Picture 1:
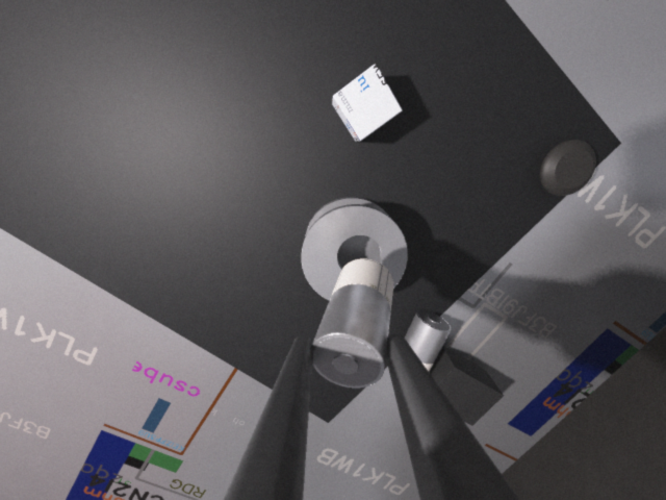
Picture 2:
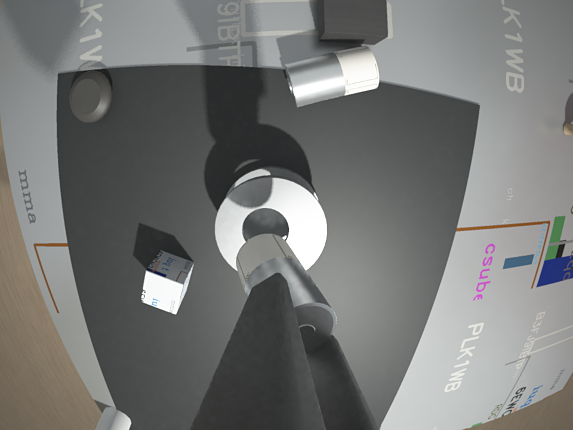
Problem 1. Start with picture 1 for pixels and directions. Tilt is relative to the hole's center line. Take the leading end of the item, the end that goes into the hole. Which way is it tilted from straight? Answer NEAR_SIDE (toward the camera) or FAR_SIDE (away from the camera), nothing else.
NEAR_SIDE
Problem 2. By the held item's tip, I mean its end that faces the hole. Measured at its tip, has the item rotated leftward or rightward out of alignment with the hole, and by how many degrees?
Rightward, 17°
